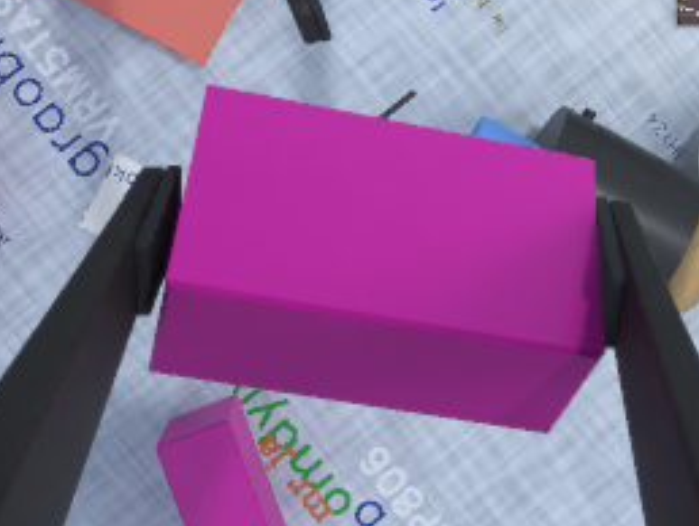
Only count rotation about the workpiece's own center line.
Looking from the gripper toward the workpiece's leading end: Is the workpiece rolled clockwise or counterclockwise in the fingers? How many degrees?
Clockwise, 10°
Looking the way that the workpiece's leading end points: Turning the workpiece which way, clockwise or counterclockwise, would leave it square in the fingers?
Counterclockwise
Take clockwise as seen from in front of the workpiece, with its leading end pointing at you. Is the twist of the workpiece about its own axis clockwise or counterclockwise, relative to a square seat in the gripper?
Counterclockwise
